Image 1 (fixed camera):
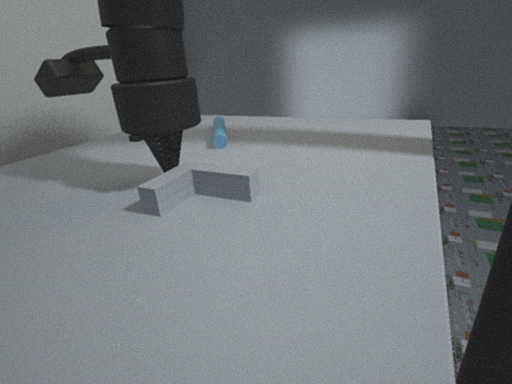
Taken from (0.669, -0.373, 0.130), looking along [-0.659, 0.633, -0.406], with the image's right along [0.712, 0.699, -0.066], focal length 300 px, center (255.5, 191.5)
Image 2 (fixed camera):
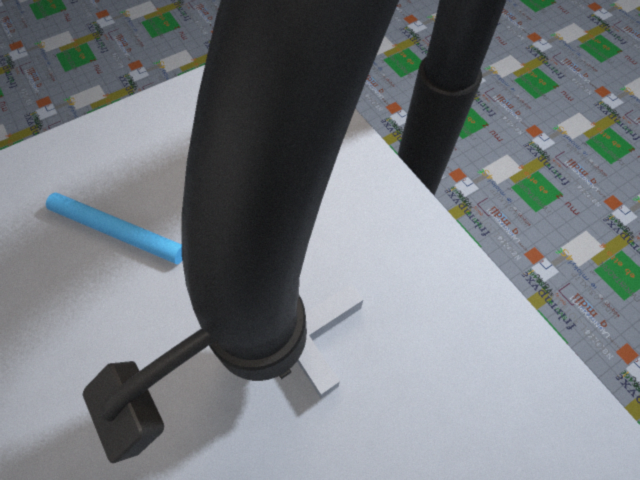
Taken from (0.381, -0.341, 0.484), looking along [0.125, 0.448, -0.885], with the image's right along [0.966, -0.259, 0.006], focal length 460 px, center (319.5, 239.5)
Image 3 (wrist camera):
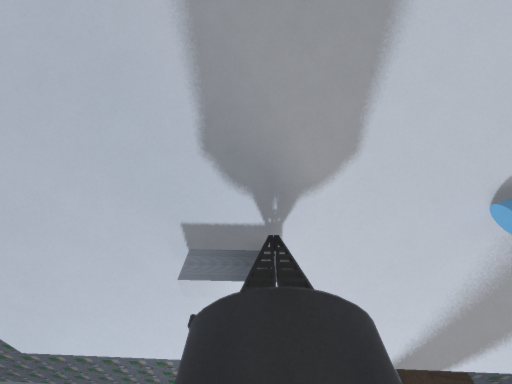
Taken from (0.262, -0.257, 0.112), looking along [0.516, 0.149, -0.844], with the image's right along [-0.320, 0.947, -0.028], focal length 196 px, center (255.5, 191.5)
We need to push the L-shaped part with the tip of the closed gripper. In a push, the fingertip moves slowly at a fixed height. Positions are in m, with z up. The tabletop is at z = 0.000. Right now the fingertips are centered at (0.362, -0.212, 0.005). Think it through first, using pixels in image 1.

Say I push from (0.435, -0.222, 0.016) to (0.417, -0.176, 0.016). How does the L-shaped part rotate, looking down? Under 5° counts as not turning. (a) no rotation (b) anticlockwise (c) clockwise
Center of mass: (199, 184)
Path: (201, 189) to (225, 172)
Looking along the push, its line passes 0.012 m right of the center of mass.
Pushing on the right turns it counterclockwise.
Answer: b
